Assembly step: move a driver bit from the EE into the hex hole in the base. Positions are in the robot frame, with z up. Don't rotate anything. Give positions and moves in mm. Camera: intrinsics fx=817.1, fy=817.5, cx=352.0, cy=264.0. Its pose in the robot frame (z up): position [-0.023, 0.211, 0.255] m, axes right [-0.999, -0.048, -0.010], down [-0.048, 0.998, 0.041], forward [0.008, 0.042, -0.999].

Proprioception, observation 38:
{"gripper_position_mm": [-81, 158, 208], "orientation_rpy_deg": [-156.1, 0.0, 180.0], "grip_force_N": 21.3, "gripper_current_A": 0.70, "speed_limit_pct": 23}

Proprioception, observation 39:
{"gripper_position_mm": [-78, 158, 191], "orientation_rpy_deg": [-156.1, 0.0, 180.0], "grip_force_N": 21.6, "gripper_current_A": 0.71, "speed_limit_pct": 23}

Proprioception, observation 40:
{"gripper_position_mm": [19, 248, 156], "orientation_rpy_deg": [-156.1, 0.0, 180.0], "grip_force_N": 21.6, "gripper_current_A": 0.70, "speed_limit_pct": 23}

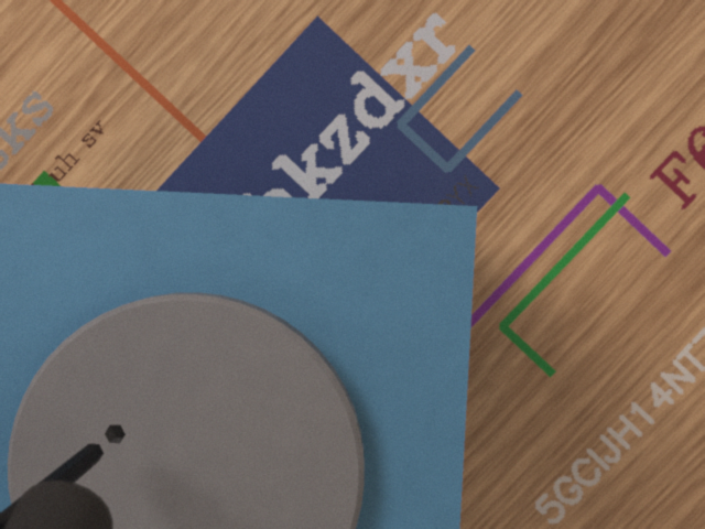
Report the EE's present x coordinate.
19 mm
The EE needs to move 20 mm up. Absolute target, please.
[19, 248, 176]
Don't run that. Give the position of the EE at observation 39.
[-78, 158, 191]
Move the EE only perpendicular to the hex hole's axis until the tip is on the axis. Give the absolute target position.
[19, 248, 156]
